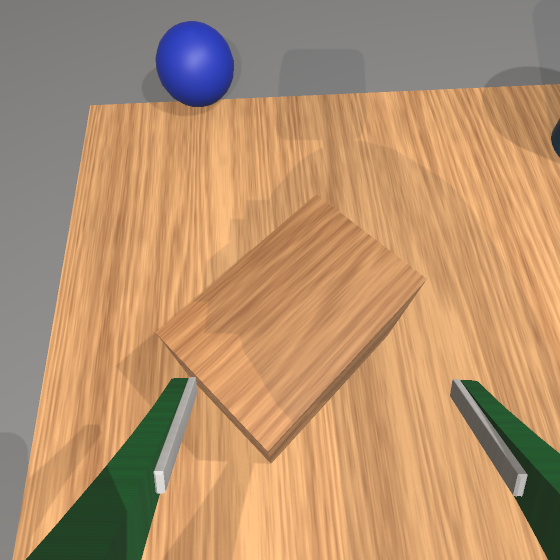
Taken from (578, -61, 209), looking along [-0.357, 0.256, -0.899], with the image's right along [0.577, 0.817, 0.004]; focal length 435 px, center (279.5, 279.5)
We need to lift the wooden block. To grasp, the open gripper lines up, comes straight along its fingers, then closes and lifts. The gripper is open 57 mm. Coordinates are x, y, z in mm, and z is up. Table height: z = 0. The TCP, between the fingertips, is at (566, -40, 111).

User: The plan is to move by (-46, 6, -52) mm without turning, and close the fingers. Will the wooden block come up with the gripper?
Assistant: No

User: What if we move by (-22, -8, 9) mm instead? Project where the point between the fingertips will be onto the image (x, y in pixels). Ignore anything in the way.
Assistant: (236, 316)

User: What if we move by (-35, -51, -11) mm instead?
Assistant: (67, 398)

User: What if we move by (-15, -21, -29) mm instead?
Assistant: (221, 407)

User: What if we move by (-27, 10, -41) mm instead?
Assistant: (288, 329)
